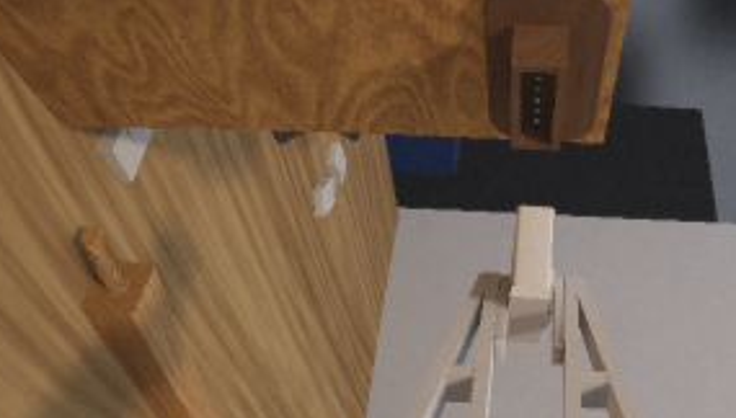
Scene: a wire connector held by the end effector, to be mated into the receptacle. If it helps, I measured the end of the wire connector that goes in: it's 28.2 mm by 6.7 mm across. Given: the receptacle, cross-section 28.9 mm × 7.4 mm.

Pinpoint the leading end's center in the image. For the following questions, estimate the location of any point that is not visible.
(531, 235)
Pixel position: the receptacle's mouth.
(537, 111)
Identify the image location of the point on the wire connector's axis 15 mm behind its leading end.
(526, 305)
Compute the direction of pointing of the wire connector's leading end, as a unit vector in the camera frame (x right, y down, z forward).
[0.05, -0.90, 0.42]
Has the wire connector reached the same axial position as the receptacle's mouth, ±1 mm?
no
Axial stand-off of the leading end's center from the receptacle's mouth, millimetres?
27.9 mm
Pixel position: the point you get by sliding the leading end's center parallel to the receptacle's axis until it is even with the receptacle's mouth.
(536, 120)
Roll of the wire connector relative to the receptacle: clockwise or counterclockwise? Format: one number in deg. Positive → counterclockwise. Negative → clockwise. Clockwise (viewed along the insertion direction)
-3
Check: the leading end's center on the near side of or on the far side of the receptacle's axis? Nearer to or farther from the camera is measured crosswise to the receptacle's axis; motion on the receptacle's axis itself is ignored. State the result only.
far side
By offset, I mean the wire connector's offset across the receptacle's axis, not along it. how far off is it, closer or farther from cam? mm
farther, 3.5 mm
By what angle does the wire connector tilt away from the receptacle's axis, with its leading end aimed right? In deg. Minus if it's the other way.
1
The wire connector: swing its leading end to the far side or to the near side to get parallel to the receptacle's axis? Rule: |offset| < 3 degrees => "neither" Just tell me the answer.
neither
